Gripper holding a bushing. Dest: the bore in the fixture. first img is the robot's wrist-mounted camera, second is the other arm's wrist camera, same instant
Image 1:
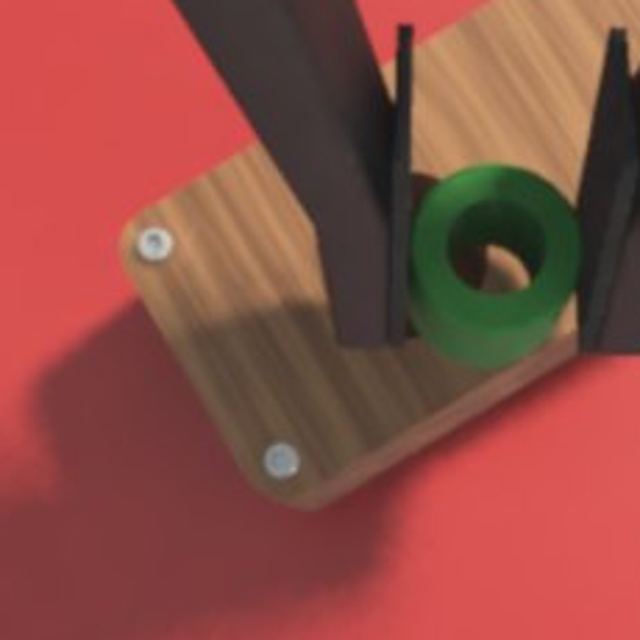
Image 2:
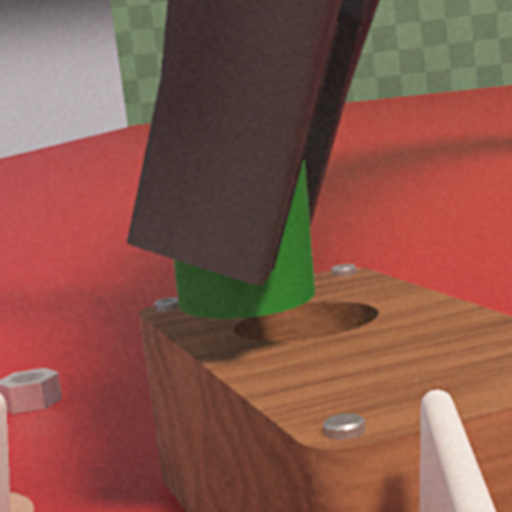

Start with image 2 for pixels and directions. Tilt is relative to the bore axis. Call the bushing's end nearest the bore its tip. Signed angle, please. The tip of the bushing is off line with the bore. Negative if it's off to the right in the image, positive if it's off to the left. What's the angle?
2°
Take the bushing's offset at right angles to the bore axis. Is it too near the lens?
Yes
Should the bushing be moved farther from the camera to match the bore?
Yes
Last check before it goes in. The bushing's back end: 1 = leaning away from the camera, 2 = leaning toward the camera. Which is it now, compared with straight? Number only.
2
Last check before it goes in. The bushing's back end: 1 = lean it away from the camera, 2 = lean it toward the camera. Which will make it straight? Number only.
1
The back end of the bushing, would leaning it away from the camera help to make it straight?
Yes
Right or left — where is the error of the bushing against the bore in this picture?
Left
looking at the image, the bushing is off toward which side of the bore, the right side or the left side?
the left side
